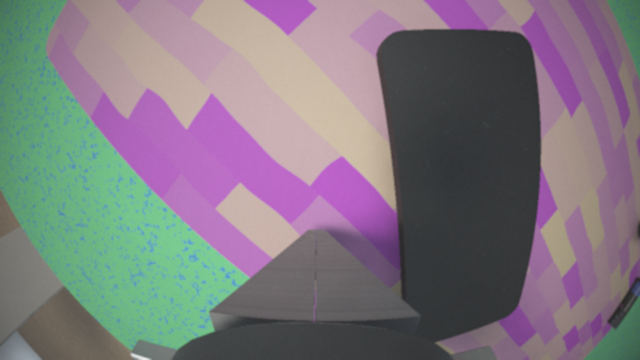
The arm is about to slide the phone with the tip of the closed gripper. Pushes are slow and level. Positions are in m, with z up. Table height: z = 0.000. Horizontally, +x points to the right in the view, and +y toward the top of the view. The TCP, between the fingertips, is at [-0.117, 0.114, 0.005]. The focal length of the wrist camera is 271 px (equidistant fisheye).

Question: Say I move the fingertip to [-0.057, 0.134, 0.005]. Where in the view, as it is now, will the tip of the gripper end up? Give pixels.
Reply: [452, 200]

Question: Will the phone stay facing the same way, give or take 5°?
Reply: No.
